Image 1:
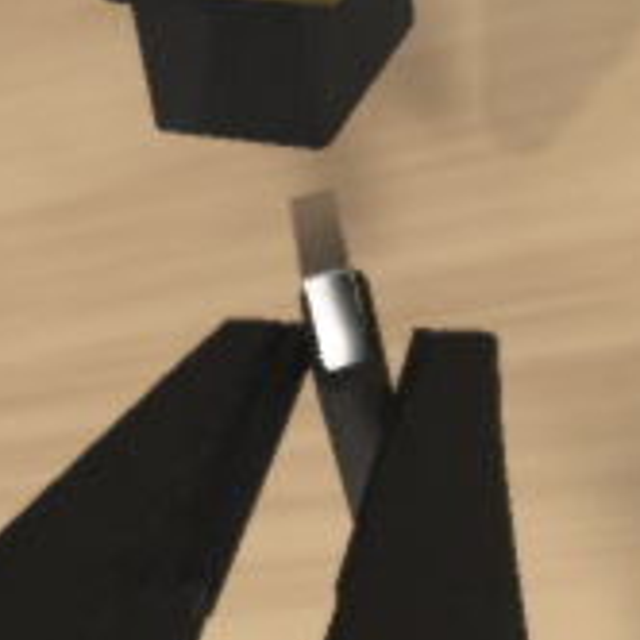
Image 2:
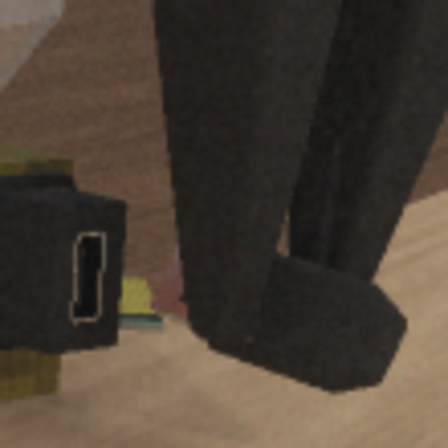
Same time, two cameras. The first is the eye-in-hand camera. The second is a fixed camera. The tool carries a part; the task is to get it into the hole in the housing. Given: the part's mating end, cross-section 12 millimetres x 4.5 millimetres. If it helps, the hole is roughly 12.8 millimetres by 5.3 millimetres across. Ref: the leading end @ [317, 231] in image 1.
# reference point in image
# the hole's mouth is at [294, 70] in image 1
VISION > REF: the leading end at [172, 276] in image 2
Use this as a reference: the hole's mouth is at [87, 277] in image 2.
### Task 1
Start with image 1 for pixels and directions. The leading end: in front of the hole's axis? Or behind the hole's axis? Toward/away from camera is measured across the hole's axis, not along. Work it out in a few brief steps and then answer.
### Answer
Image 1: leading end at [317, 231], hole at [294, 70]
Image 2: leading end at [172, 276], hole at [87, 277]
Let g be the gap along the axis, d the offset away from image 1's camera, and s the offset to the right in image 1
s ≈ 0.1 mm
In image 1 it looks 15.2 mm out along the axis: 0.86 g - 0.5 d = 15.2
In image 2 it looks -3.1 mm across the axis (down is positive): 0.98 d + 0.22 s = -3.1
Solving: g = 15.8 mm, d = -3.2 mm
Answer: In front
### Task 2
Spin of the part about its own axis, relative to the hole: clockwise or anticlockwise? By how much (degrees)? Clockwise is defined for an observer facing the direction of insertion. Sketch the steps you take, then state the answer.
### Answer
Across its leading end, its midline runs from [293, 237] to [342, 225]
Matched to the hole, that would run from [295, 229] to [340, 233]
So it's rolled about 29° clockwise
Answer: Clockwise, 29°
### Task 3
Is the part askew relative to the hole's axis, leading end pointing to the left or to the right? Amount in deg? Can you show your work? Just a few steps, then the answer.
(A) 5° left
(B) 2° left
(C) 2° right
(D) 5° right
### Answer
Leading end at [317, 231]
30 mm back along its center line: [369, 441]
If it were straight, that would be at [348, 459]
The difference has a component of 23.7 px to the right
At about 9.81 px/mm, that's 23.7 / 9.81 = 2.4 mm
Its tail end leans asin(2.4 / 30) = 5° that way, so its leading end points to the left
Answer: A
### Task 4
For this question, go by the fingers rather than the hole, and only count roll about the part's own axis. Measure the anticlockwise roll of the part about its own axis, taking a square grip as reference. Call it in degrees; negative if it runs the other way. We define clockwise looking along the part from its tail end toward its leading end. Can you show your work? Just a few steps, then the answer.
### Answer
Across its leading end, its midline runs from [293, 237] to [342, 225]
Square in the fingers, that would run from [294, 231] to [341, 231]
So it's rolled about 22° clockwise
Answer: -22
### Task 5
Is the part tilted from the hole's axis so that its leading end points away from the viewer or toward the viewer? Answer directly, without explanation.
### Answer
Toward
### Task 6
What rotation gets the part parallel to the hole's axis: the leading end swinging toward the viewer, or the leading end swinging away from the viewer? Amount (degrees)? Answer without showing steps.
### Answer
Away, 3°
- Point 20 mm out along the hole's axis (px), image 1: [318, 246]
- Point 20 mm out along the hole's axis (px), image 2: [184, 300]
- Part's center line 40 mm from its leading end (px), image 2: [384, 349]
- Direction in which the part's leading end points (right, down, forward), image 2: [-0.76, -0.24, 0.61]
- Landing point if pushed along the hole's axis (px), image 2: [96, 258]
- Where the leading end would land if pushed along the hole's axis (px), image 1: [298, 88]
